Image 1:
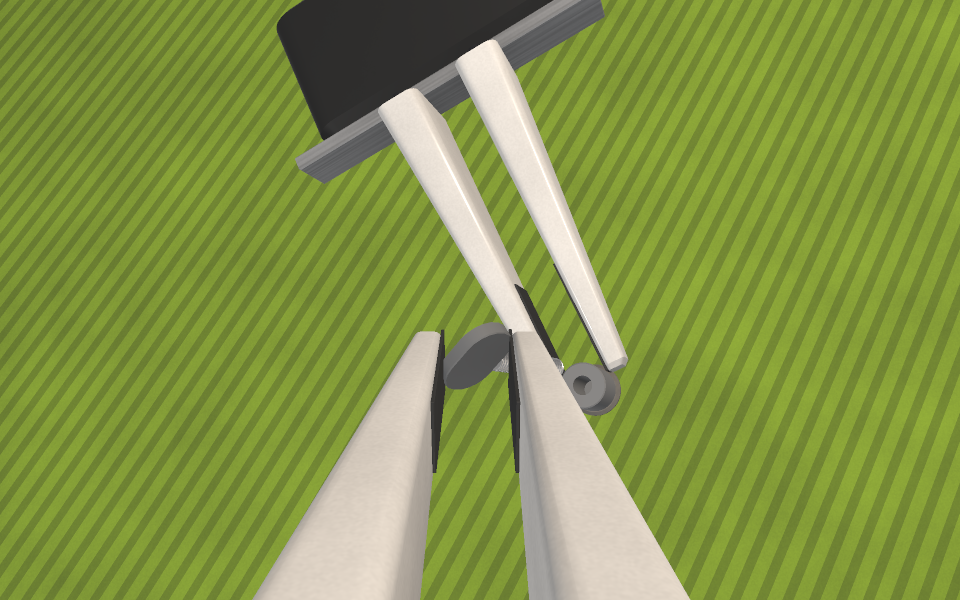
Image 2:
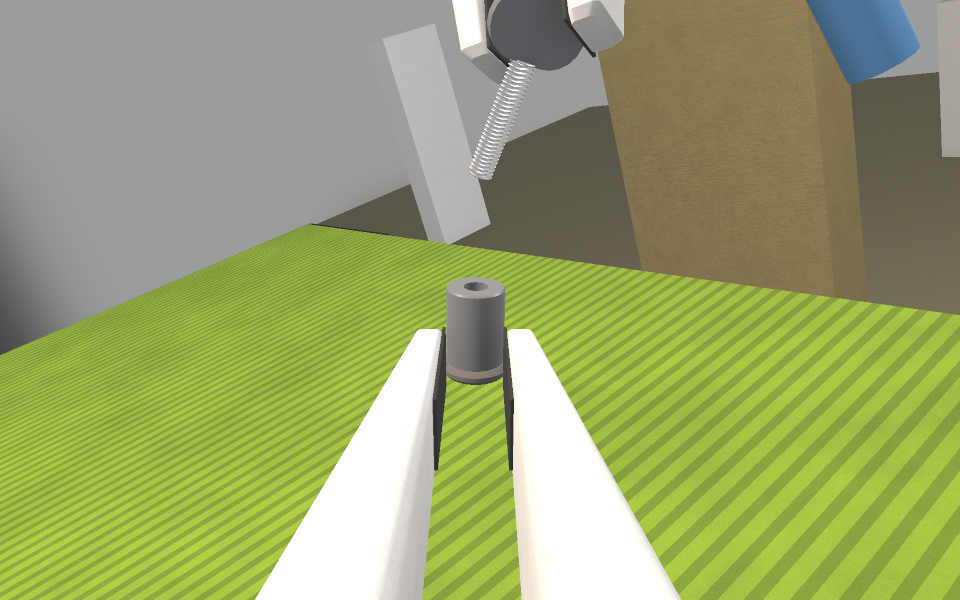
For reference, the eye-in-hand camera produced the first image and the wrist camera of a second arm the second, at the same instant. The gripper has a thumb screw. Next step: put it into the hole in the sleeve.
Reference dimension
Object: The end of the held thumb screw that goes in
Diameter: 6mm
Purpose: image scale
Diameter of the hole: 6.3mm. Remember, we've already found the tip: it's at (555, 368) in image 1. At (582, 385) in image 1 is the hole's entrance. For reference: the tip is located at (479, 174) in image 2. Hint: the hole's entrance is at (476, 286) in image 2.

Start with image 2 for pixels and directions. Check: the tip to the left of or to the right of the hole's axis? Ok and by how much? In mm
right, 0.5 mm
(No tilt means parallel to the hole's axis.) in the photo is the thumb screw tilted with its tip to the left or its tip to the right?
left
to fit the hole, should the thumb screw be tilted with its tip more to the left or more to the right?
right
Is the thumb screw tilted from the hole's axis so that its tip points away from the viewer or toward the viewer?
away
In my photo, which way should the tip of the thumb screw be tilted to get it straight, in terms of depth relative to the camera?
Toward the camera
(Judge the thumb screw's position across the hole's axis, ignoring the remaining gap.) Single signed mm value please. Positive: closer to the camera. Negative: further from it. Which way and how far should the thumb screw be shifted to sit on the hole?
-3.3
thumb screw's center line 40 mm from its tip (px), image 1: (462, 355)
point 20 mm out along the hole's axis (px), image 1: (569, 380)
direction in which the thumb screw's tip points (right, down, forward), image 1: [0.66, 0.15, 0.74]
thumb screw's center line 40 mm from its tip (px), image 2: (546, 3)
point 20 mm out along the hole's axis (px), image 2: (476, 209)
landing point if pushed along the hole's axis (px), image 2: (478, 291)
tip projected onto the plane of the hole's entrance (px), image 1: (576, 376)
